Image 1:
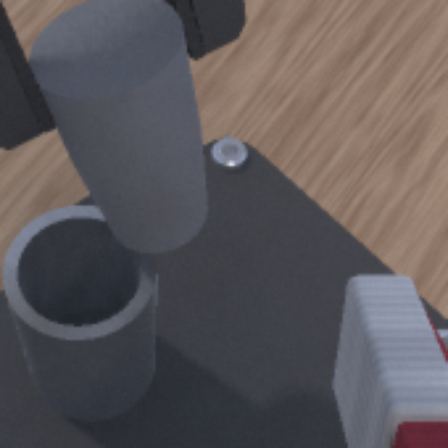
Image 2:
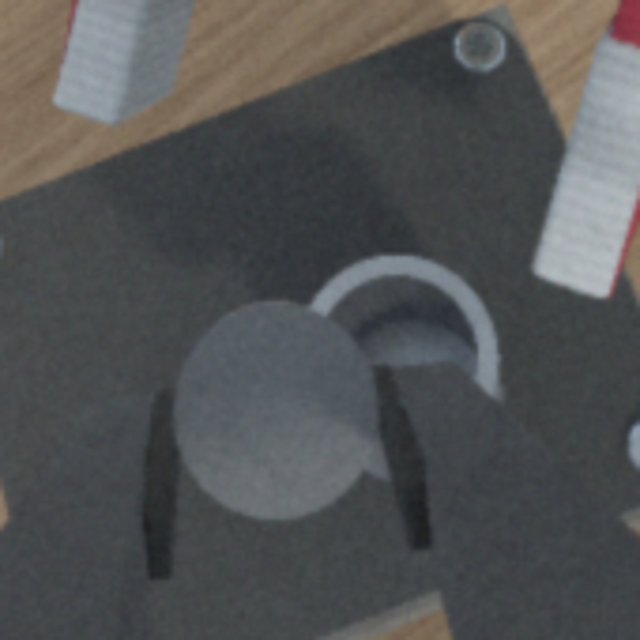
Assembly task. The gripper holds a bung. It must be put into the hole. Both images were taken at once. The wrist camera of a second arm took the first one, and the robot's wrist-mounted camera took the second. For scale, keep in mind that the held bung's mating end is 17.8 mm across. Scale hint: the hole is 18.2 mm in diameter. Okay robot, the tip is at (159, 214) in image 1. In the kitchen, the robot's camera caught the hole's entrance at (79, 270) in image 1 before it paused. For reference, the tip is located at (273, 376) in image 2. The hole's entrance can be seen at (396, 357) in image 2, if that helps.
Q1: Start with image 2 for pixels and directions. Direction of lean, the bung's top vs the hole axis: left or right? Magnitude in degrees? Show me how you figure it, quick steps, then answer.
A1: Tip at (273, 376)
30 mm back along its center line: (276, 409)
If it were straight, that would be at (229, 334)
The difference has a component of 46.2 px right
At about 10.69 px/mm, that's 46.2 / 10.69 = 4.3 mm
Its top leans asin(4.3 / 30) = 8° that way, so its tip points left
Answer: right, 8°

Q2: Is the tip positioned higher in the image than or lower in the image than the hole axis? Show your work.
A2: Tip at (273, 376), hole at (396, 357)
Gap along the axis ≈ 4.0 mm
Pushed straight in, it lands at (278, 381)
Its miss has a component of 22.4 px toward the bottom of the picture
Scale that way ≈ 9.32 px/mm
Offset = 22.4 / 9.32 = 2.4 mm
Answer: lower

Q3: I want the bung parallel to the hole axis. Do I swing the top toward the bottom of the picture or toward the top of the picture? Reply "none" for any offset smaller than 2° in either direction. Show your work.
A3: Tip at (273, 376)
30 mm back along its center line: (276, 409)
If it were straight, that would be at (229, 334)
The difference has a component of 73.9 px toward the bottom of the picture
At about 11.21 px/mm, that's 73.9 / 11.21 = 6.6 mm
Its top leans asin(6.6 / 30) = 13° that way, so its tip points toward the top of the picture
Answer: up
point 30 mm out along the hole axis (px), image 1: (61, 144)
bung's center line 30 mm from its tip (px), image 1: (107, 50)
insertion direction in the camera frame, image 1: [-0.01, 0.44, 0.90]
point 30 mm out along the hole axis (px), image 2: (374, 312)
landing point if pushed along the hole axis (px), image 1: (158, 229)

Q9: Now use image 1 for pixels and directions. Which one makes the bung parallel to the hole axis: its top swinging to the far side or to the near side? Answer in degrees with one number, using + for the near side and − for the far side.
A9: 10

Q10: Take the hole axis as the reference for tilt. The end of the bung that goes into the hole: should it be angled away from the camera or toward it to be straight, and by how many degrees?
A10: Away from the camera, 10°
